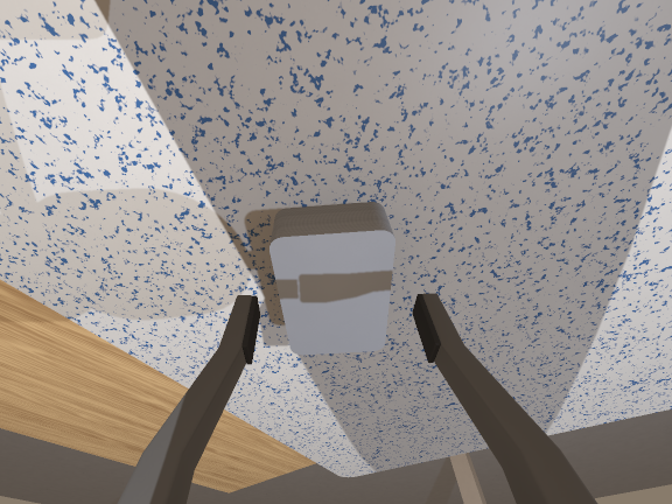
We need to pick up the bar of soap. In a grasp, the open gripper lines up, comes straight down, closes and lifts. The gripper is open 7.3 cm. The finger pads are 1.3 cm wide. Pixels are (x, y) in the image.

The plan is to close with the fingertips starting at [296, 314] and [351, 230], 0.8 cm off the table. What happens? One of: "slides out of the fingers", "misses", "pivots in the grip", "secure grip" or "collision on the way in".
collision on the way in
